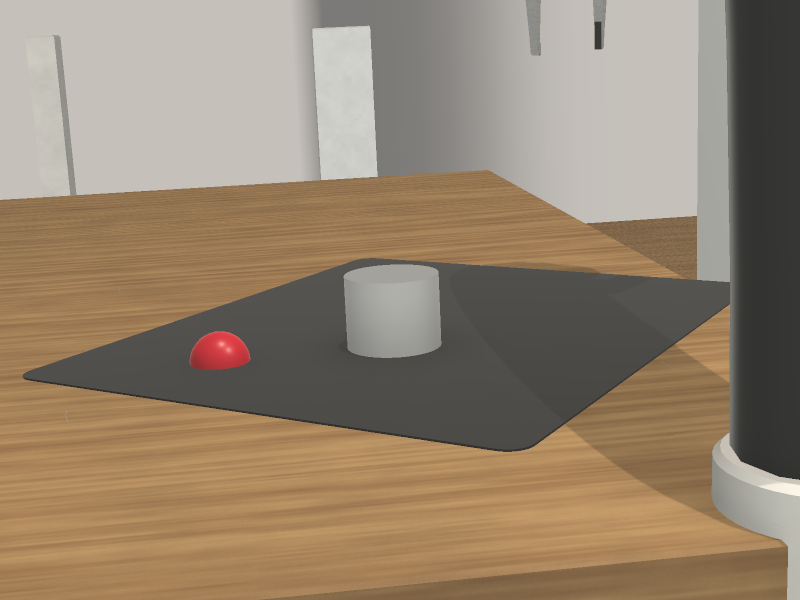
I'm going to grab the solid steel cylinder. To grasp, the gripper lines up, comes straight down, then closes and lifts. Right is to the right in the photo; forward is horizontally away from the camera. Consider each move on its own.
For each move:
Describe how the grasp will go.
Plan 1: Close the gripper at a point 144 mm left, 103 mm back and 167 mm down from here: A finger hits the table on the way in.
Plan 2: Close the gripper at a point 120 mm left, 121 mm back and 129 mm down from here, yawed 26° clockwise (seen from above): It's held firmly, and lifts cleanly.
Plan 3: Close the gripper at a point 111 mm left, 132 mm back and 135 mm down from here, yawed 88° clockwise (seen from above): A finger hits the solid steel cylinder on the way in.
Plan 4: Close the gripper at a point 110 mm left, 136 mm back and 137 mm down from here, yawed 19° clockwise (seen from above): It slips out as the fingers close.
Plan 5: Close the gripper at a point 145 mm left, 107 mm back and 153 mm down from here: It slips out as the fingers close.
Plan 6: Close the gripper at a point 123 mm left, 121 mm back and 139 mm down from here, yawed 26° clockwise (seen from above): It's held firmly, and lifts cleanly.
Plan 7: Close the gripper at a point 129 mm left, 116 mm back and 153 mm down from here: It's held firmly, and lifts cleanly.
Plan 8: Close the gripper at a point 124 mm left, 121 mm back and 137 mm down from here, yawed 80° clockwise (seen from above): It's held firmly, and lifts cleanly.
